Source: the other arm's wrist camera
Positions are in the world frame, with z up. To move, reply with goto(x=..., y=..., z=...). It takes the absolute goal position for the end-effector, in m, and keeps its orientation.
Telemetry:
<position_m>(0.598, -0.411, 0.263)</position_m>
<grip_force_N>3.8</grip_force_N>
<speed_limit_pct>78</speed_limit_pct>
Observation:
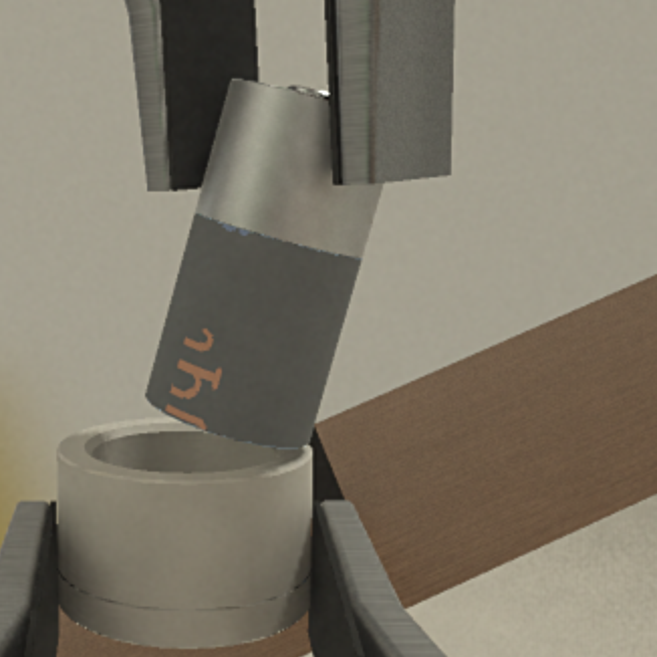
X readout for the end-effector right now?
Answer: 0.598 m
